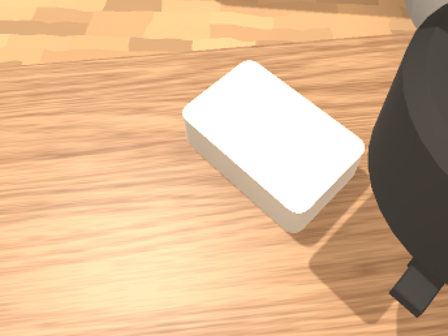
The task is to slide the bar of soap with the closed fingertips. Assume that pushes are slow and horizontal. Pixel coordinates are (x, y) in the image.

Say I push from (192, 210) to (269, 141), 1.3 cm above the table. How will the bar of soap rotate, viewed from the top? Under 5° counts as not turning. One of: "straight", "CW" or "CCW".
straight
